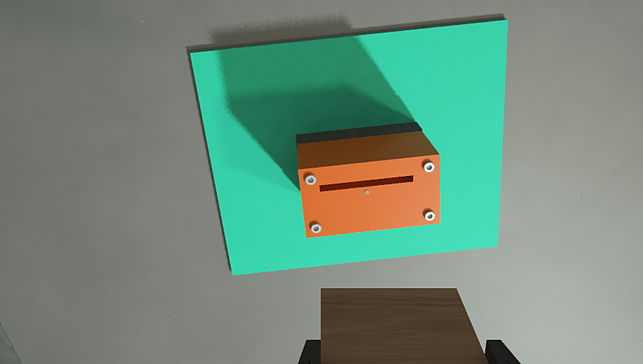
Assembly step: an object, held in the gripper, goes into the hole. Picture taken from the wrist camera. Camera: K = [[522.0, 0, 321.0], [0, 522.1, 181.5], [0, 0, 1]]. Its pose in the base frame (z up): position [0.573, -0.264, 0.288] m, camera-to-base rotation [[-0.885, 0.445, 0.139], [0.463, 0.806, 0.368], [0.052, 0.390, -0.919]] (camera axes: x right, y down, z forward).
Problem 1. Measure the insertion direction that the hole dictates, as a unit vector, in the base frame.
[0.00, 0.00, -1.00]
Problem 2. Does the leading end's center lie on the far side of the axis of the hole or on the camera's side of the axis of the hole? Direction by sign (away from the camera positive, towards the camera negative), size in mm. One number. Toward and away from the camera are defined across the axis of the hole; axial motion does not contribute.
0.1
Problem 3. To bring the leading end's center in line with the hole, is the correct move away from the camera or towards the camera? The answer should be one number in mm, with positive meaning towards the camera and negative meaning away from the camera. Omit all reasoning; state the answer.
0.1
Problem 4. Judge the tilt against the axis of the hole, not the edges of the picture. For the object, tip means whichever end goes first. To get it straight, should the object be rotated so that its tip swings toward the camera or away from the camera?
Toward the camera
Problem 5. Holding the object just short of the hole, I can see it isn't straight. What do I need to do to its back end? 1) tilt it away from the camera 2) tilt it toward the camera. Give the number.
1
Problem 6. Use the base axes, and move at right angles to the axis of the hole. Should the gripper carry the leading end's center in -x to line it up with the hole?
Yes
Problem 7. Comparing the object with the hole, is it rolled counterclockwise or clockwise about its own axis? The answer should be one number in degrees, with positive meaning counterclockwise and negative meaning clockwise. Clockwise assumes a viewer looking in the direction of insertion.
-5
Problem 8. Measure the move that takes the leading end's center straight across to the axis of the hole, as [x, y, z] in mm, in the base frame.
[-4.3, 0.6, 0.0]
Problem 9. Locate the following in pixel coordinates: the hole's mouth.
(366, 183)
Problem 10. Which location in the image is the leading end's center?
(388, 290)
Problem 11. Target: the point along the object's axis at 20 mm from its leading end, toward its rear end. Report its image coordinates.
(396, 329)
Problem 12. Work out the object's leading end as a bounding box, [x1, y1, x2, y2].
[320, 287, 456, 294]
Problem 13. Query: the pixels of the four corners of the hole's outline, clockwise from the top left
(319, 185), (413, 175), (413, 181), (319, 191)
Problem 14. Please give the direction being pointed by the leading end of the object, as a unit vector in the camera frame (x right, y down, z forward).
[0.00, -0.38, 0.93]
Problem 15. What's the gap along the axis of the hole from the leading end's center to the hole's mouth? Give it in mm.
87.0 mm
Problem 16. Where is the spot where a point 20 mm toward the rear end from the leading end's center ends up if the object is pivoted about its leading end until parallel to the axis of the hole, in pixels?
(399, 330)
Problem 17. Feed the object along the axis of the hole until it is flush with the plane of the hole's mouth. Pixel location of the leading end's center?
(357, 186)
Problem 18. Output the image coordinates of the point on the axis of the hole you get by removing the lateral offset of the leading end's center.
(400, 286)
